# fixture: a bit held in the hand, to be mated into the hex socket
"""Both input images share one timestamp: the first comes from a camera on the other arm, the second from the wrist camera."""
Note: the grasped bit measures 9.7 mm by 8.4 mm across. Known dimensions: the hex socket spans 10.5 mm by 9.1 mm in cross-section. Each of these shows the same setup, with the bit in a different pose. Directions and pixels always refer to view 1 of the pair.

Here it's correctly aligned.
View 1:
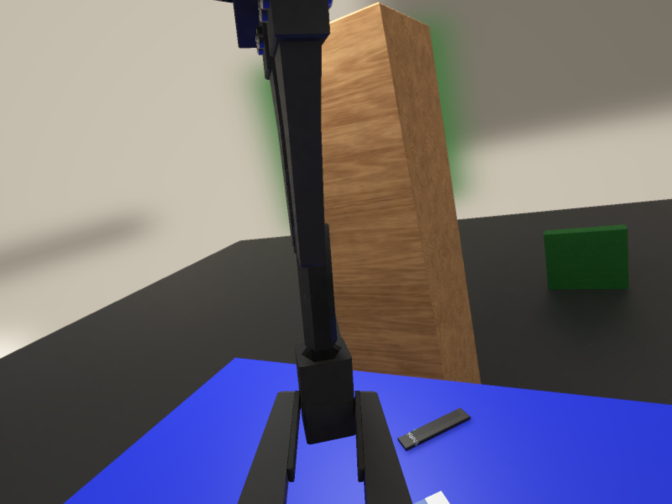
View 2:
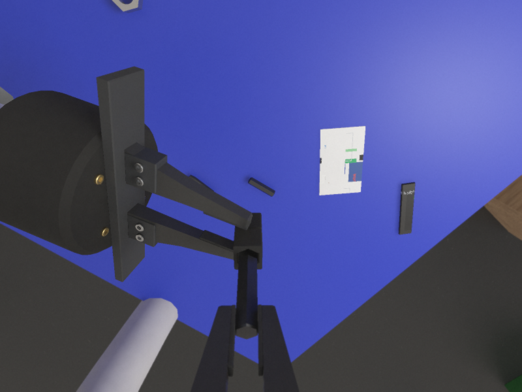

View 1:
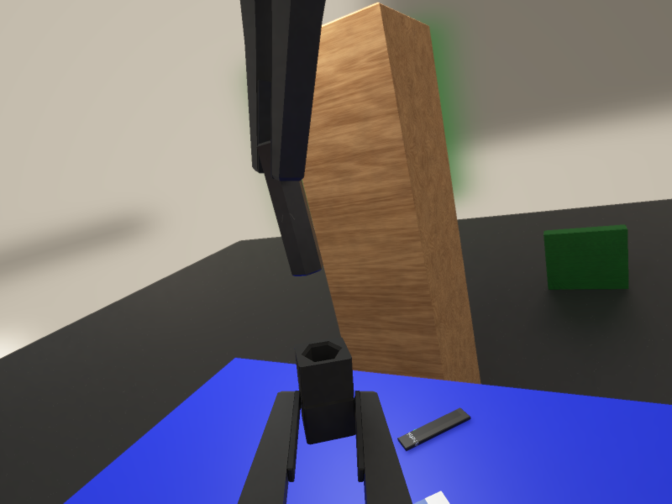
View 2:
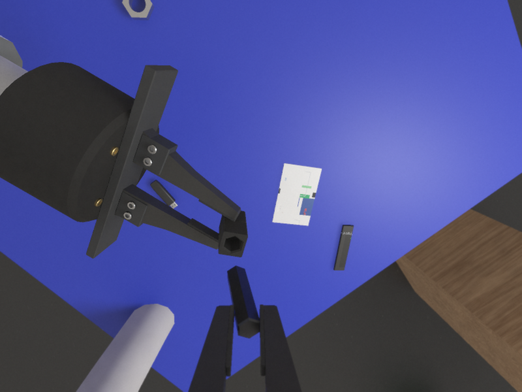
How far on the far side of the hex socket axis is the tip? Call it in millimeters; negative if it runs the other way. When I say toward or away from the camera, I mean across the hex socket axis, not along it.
0.3

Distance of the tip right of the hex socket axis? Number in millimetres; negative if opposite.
-1.9

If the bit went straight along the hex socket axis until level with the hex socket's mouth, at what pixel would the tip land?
[315, 351]

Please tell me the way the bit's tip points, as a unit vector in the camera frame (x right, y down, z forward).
[0.23, 0.95, 0.23]

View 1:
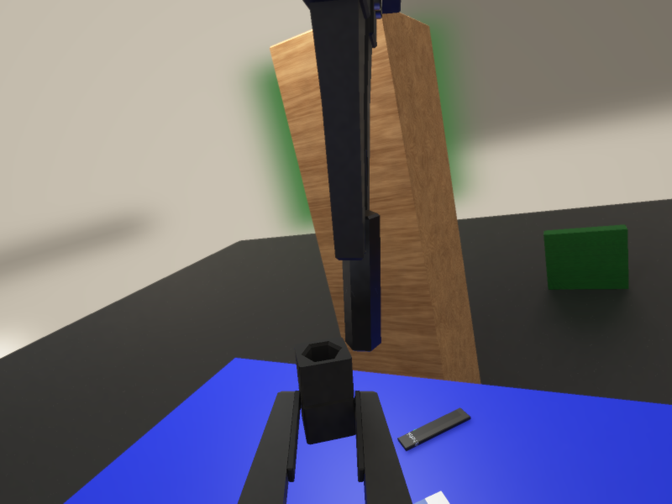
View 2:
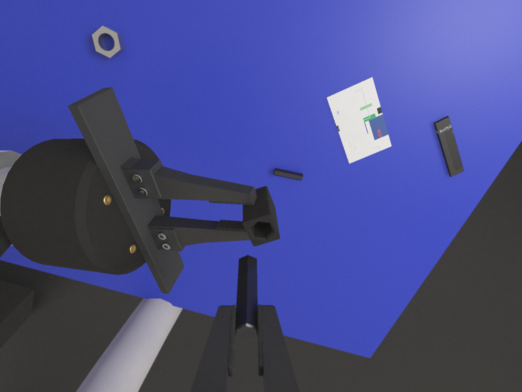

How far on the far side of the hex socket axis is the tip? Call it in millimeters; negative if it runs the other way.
-8.6

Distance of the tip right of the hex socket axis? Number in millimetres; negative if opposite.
11.8

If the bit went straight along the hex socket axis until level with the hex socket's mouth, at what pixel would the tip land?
[364, 364]

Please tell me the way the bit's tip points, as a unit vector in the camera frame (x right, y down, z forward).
[0.04, 0.95, 0.30]
